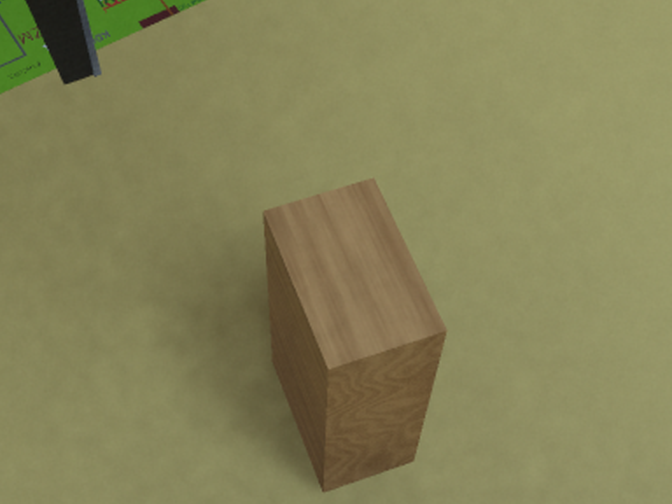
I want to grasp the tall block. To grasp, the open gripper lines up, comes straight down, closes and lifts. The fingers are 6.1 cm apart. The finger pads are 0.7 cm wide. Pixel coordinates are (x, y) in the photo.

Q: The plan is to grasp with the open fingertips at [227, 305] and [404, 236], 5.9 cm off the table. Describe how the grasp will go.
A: It's held firmly, and lifts cleanly.
